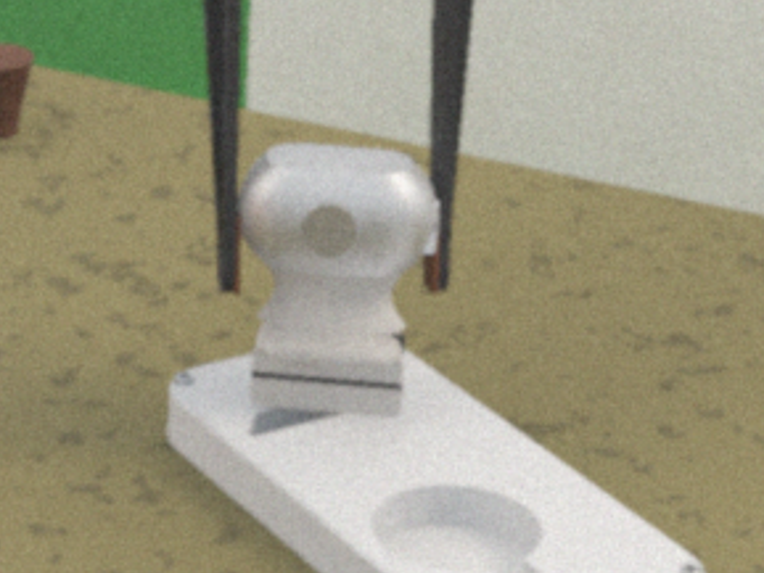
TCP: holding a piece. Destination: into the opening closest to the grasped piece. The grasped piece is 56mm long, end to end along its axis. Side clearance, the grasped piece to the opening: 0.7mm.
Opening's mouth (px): [309, 411]
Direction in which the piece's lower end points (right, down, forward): [-0.05, 0.98, 0.20]
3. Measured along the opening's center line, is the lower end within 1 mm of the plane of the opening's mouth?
Yes
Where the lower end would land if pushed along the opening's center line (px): [326, 407]
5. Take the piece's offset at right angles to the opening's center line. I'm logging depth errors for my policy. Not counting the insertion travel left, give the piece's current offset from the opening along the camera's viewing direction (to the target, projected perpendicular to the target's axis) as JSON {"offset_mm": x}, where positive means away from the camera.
{"offset_mm": 2.5}
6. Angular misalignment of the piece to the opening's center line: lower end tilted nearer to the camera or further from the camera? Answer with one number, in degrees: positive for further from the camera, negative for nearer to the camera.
-5.2
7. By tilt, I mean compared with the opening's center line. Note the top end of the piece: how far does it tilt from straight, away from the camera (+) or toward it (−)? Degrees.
5.2°
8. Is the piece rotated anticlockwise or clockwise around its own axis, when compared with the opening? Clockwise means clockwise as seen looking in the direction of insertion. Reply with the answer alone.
Clockwise
